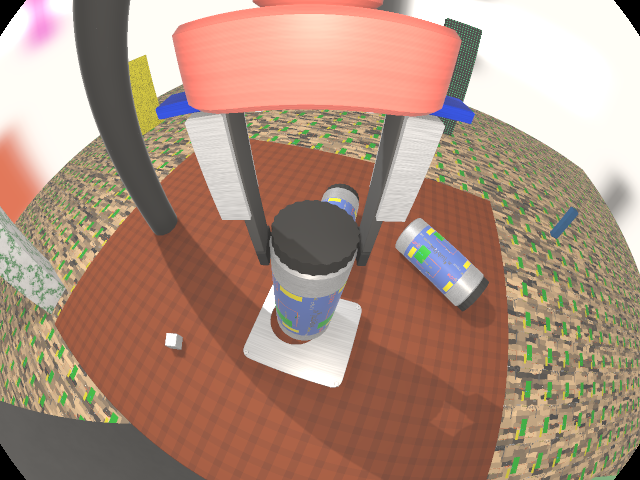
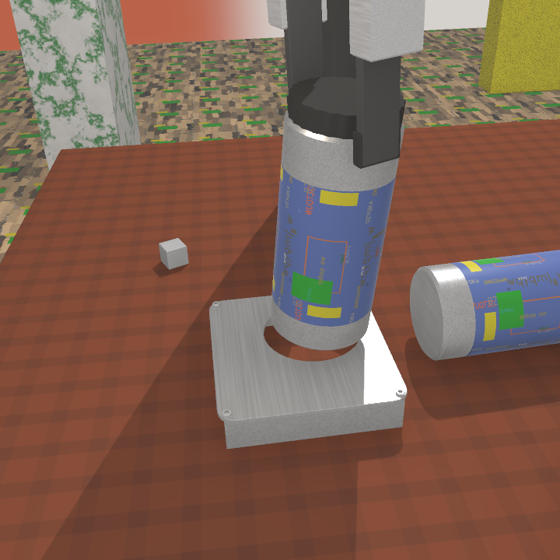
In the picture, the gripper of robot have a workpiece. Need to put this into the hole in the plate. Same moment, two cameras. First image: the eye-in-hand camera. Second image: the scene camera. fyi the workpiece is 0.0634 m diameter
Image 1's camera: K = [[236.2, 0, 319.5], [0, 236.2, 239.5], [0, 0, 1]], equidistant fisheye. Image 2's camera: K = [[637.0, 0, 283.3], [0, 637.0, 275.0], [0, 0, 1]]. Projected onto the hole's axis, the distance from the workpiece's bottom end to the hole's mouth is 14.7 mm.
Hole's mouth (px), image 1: (296, 319)
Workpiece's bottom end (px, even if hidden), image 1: (303, 315)
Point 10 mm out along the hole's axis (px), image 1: (295, 316)
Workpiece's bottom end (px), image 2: (319, 320)
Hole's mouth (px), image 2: (311, 330)
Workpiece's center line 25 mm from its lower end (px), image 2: (323, 288)
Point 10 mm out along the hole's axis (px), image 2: (311, 318)
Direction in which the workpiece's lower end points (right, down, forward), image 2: [-0.07, 0.82, 0.56]
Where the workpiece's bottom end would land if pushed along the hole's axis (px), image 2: (319, 338)
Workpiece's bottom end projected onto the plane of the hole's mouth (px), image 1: (304, 319)
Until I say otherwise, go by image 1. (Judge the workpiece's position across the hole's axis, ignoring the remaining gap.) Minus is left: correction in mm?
-10 mm
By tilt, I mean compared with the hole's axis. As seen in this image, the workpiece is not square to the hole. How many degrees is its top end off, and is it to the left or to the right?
5 degrees, to the right
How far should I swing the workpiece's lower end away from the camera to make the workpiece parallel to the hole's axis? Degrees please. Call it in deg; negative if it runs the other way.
3
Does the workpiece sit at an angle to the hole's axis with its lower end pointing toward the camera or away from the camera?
Toward
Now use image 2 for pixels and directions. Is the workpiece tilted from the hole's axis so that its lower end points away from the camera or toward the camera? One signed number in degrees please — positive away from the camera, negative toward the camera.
3
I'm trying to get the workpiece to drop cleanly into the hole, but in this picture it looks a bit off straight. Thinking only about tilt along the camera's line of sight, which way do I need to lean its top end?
Away from the camera
